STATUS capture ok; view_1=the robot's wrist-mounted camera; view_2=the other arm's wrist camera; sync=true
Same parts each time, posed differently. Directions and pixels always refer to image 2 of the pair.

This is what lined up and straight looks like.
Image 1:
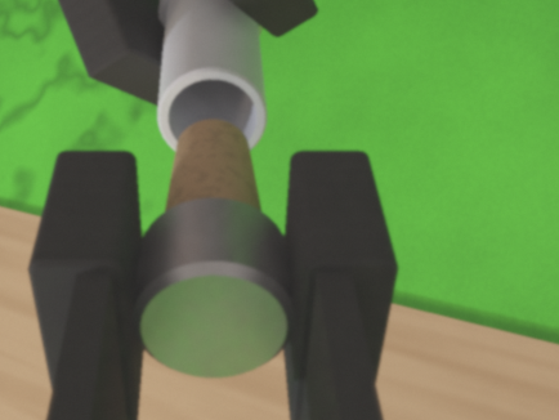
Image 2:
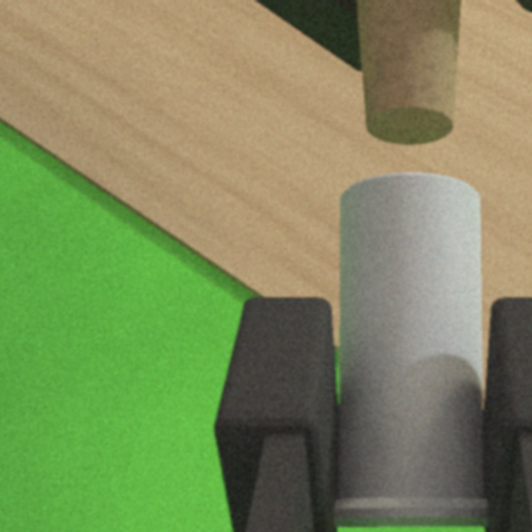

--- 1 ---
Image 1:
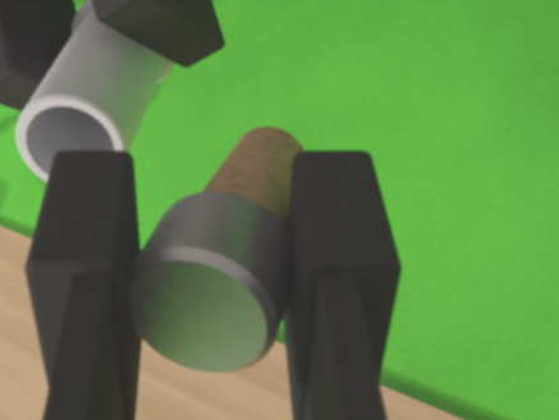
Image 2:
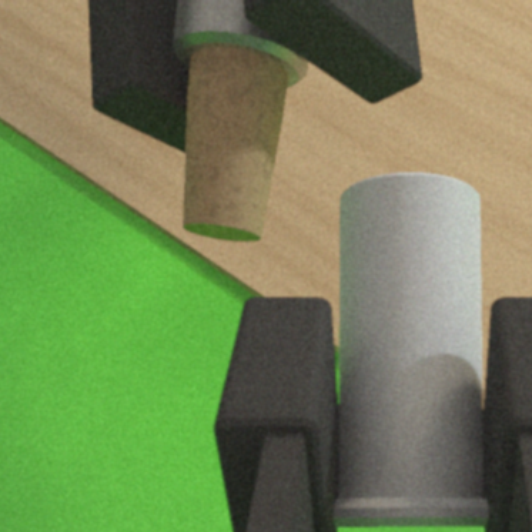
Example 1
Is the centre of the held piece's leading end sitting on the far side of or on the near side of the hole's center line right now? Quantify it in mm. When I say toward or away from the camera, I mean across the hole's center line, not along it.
Far side, 17.9 mm
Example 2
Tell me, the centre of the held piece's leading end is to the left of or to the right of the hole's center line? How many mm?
Left, 23.2 mm
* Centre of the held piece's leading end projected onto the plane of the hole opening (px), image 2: x=222, y=239
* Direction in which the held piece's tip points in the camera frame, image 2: [-0.11, 0.99, -0.01]

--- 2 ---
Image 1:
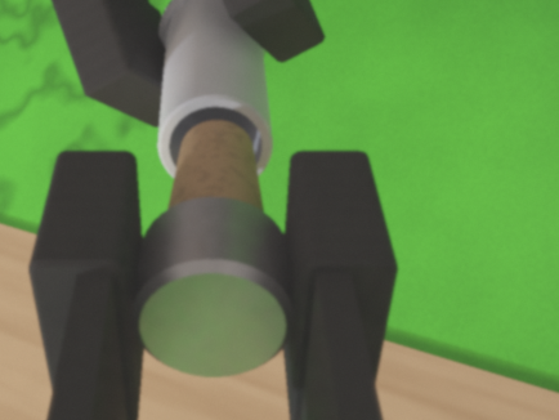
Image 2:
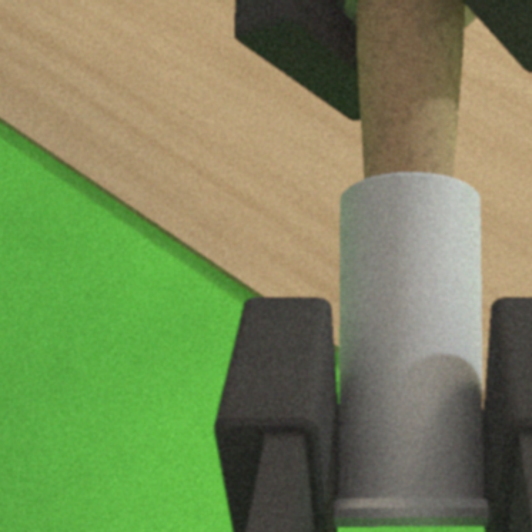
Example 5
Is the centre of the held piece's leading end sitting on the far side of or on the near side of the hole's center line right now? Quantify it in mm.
Far side, 0.2 mm
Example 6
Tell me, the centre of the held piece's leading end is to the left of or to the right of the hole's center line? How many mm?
Left, 0.2 mm
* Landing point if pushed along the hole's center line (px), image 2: x=408, y=198
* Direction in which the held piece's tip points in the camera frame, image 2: [-0.02, 1.00, -0.10]

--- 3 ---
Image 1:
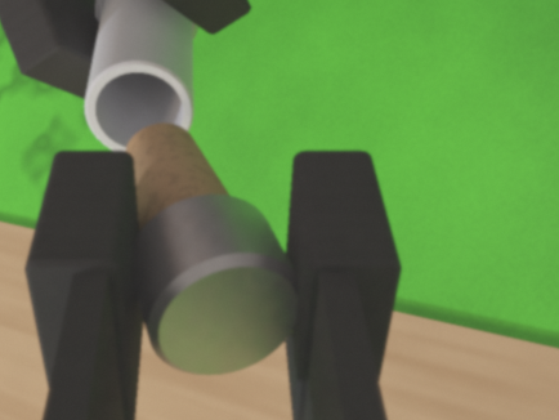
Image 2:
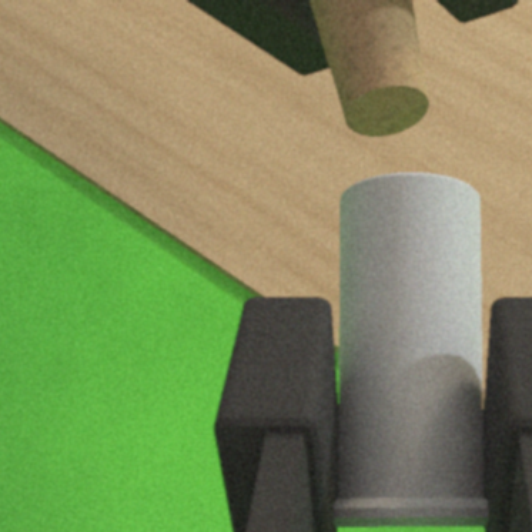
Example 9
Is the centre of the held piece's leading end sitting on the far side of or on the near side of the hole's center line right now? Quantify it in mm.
Far side, 2.2 mm
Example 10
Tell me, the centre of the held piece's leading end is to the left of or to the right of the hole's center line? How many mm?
Left, 2.7 mm
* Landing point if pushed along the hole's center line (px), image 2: x=387, y=204
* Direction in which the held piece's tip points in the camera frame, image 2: [0.20, 0.95, -0.24]

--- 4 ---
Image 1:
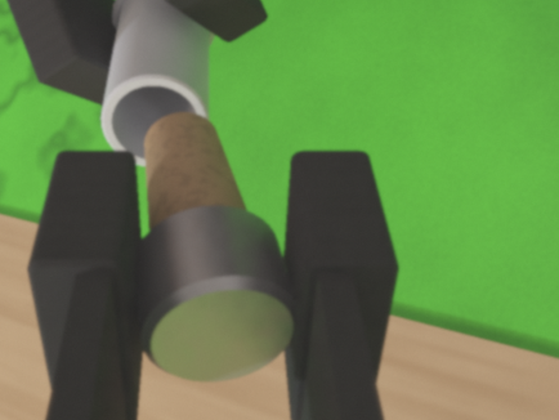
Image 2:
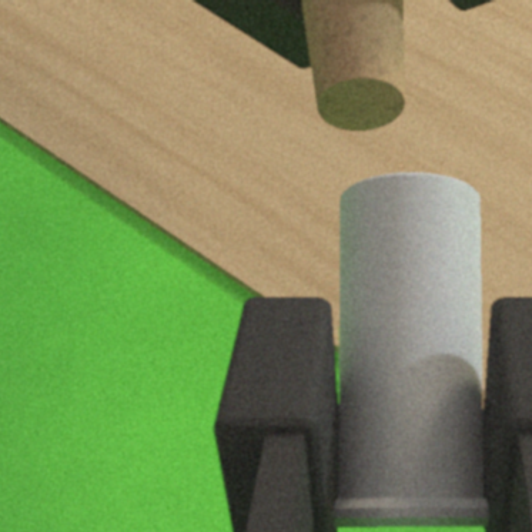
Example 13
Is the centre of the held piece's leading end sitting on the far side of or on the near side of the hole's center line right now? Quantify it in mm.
Near side, 0.6 mm
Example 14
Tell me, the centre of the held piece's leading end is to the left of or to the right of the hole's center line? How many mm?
Left, 5.7 mm
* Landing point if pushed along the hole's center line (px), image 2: x=360, y=196
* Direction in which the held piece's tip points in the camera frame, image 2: [0.08, 0.96, -0.26]

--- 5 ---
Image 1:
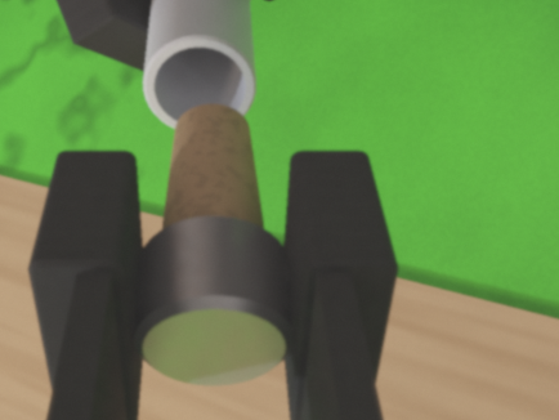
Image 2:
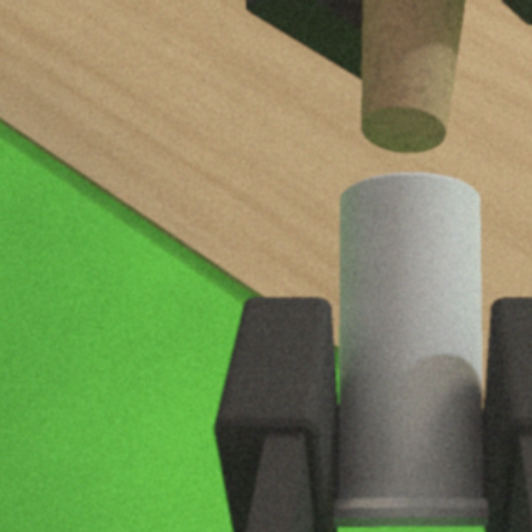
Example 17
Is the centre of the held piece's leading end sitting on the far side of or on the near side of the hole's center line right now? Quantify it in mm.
Far side, 2.1 mm
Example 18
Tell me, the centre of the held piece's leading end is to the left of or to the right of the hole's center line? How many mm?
Left, 0.7 mm
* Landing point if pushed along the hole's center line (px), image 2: x=403, y=204
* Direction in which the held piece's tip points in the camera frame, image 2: [-0.07, 0.97, -0.23]
